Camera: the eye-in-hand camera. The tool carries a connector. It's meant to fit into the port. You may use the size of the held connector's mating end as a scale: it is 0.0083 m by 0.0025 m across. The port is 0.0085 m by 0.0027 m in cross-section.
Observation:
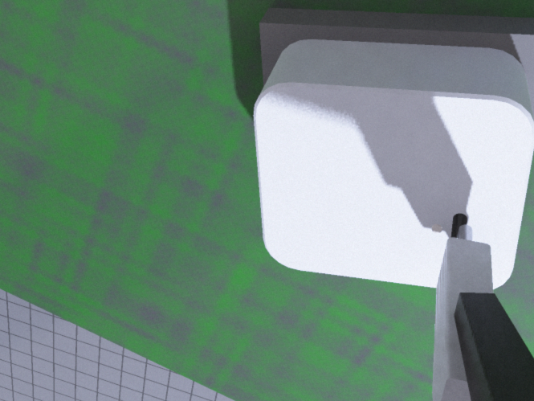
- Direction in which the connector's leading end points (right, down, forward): [0.23, -0.50, 0.84]
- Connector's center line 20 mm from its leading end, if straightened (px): (463, 319)
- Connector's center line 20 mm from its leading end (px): (463, 319)
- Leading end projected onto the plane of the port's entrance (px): (462, 234)
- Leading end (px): (462, 240)
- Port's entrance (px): (458, 230)
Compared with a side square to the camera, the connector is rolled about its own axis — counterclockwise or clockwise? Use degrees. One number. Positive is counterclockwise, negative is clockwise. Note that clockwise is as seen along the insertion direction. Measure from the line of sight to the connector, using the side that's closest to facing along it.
-11
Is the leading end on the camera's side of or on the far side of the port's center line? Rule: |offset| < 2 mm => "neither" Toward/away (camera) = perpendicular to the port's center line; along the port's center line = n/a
neither
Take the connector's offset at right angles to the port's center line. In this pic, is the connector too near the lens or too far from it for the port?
Too far
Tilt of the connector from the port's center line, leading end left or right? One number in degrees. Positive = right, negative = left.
0
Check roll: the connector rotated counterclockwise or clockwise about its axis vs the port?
Clockwise
